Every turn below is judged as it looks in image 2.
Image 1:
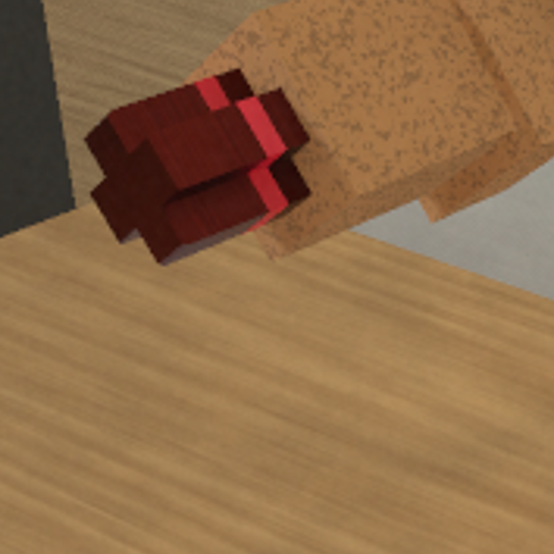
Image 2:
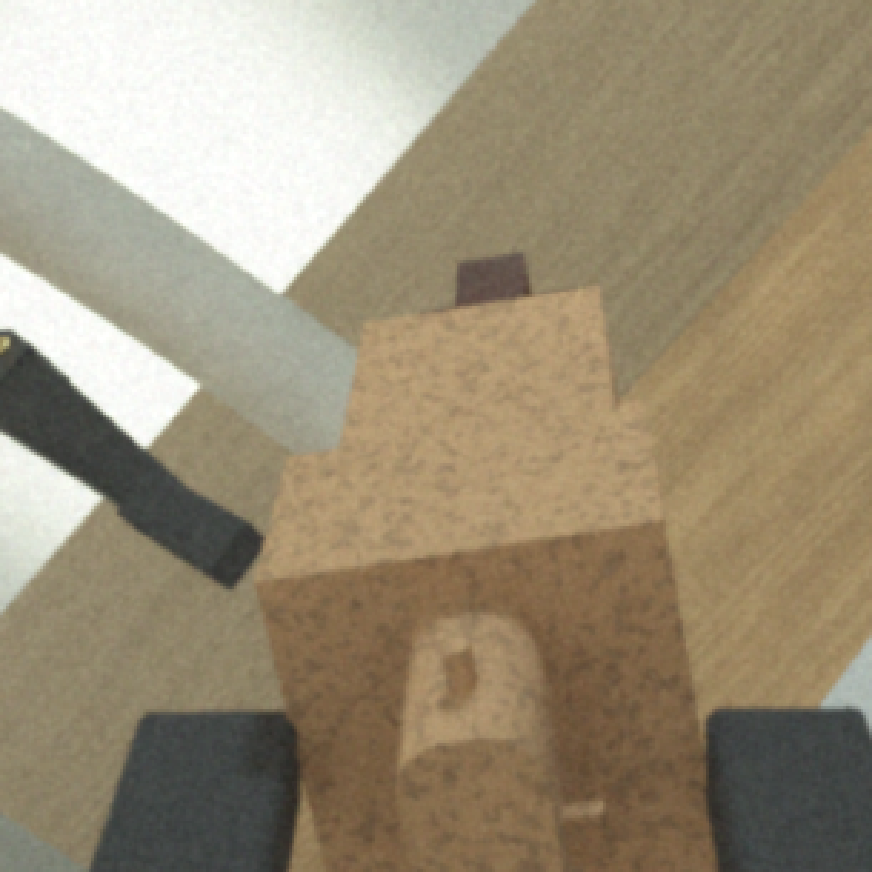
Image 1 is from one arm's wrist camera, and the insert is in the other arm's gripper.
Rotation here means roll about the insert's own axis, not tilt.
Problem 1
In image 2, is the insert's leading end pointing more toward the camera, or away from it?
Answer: away
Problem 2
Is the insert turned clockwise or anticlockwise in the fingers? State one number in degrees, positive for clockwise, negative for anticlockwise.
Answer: -9.7
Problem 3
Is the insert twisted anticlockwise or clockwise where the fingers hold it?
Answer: anticlockwise
